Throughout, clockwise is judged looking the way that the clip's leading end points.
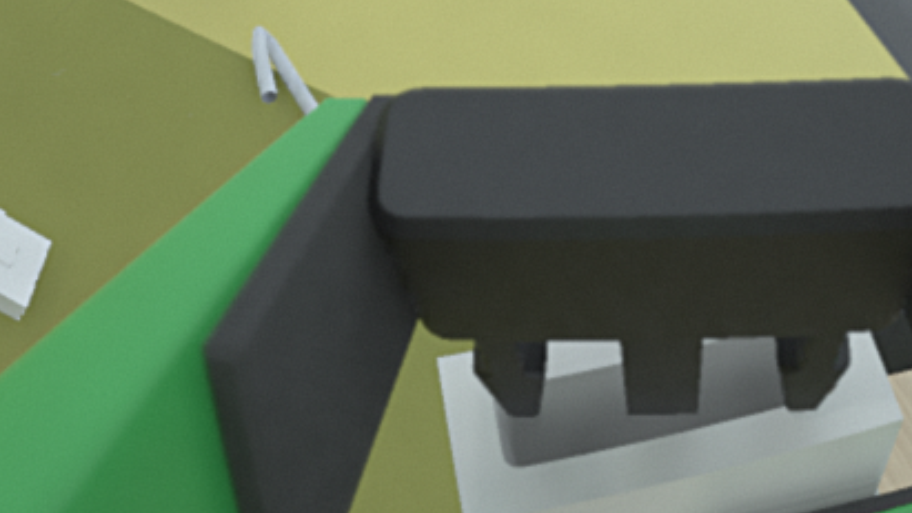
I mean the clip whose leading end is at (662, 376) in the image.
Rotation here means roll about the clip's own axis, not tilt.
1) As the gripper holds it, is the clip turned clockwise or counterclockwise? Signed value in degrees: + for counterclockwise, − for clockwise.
0
